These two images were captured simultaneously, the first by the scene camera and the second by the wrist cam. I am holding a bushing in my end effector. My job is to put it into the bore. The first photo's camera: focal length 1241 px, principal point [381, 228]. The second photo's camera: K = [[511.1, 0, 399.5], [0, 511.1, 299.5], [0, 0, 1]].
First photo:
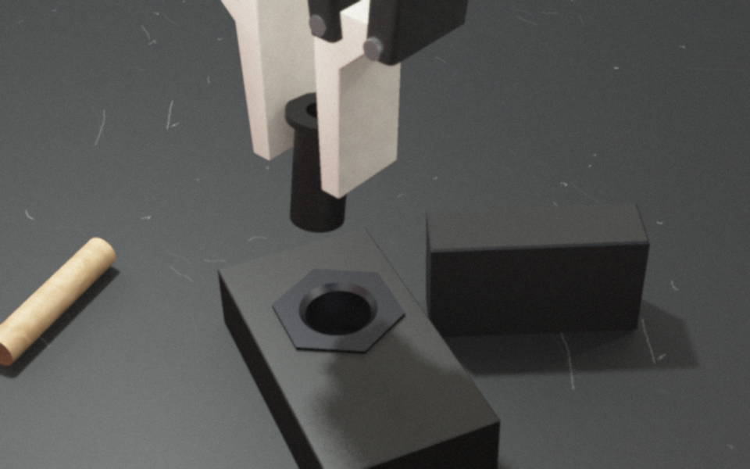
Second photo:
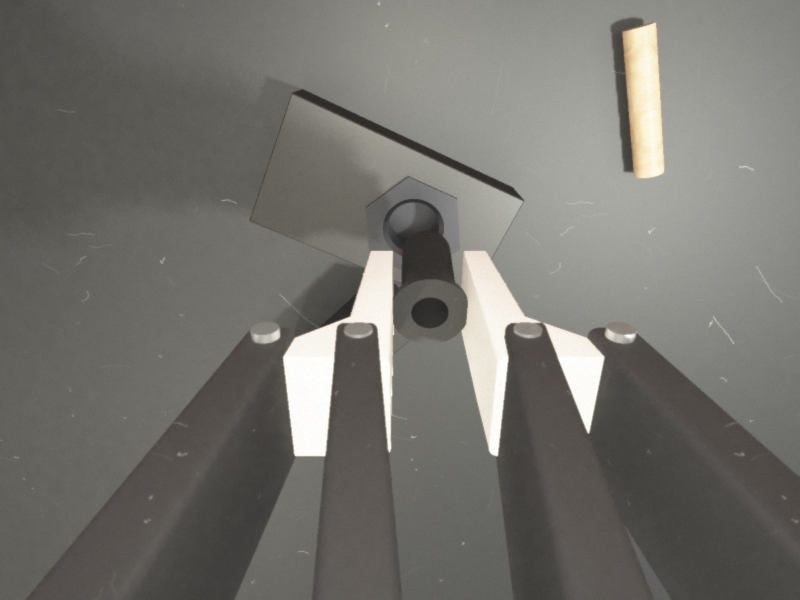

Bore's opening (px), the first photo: [338, 308]
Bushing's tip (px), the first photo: [317, 217]
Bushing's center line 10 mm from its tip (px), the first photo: [319, 182]
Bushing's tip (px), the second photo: [426, 252]
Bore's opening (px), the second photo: [413, 229]
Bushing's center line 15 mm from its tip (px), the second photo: [427, 280]
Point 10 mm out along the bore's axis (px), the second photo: [414, 238]
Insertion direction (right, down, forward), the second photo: [0.00, -0.43, 0.90]
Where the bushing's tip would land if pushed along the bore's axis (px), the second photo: [421, 220]
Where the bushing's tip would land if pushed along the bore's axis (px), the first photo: [322, 309]

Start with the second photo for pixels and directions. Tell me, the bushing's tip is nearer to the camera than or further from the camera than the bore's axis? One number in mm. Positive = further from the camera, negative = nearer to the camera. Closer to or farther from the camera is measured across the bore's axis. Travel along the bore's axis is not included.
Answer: -3

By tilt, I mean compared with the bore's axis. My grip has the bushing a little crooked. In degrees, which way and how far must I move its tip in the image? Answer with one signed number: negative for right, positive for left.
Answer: 2°

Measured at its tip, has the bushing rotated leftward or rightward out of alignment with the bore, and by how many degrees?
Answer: Rightward, 2°

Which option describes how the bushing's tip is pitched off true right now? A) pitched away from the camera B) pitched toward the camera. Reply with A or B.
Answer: B

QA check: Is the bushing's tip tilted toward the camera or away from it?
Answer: The tip is tilted 8° toward the camera.

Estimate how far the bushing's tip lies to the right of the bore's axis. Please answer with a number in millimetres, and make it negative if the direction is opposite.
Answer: 3

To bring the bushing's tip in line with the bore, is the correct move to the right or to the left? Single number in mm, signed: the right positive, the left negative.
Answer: -3

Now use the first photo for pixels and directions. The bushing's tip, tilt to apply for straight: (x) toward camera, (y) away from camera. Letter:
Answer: y

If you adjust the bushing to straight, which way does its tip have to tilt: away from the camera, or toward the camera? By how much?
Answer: Away from the camera, 5 degrees
